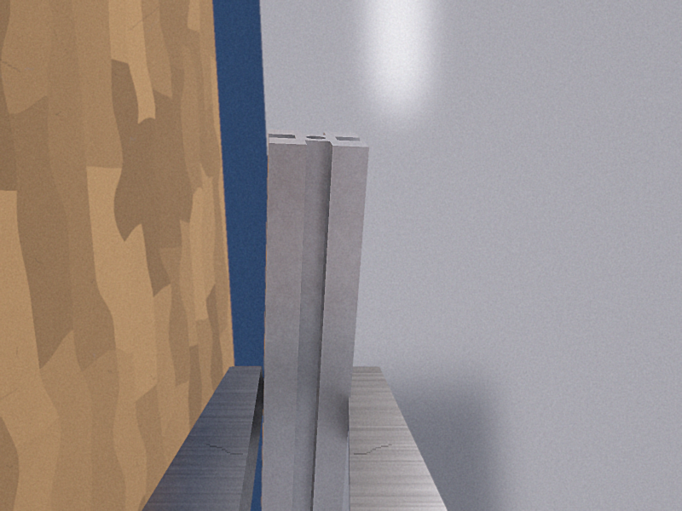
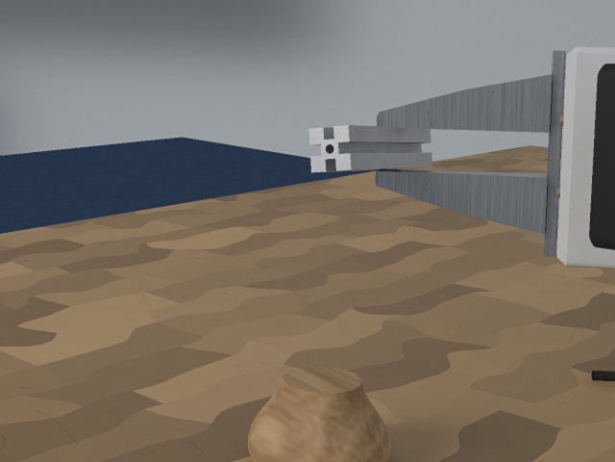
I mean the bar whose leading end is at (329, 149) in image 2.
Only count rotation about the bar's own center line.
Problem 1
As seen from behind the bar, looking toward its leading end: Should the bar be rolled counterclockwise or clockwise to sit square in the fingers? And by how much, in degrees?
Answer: Counterclockwise, 7°
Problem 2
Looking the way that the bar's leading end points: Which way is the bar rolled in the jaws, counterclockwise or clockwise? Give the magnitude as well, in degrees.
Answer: Clockwise, 7°
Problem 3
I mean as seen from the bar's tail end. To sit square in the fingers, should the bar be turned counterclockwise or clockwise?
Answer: Counterclockwise
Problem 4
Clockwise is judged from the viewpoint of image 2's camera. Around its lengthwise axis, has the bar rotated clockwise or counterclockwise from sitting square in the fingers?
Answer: Counterclockwise
